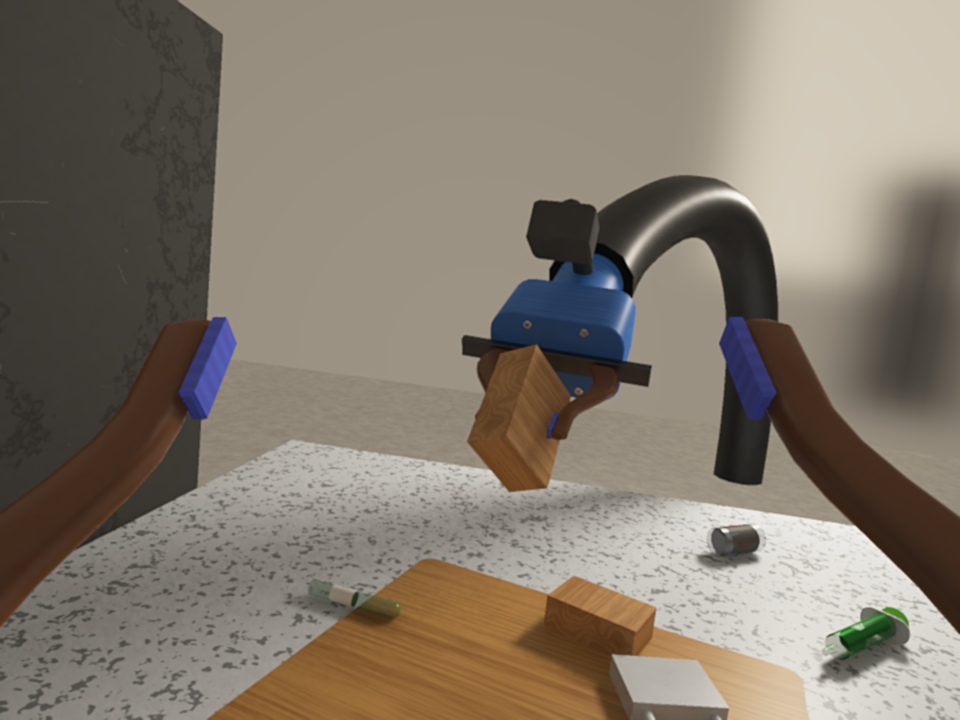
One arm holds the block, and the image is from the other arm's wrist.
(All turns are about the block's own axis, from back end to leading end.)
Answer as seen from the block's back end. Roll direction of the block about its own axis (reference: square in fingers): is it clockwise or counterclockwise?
Clockwise

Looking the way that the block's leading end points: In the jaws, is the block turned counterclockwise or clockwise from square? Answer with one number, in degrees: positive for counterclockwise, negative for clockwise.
-27
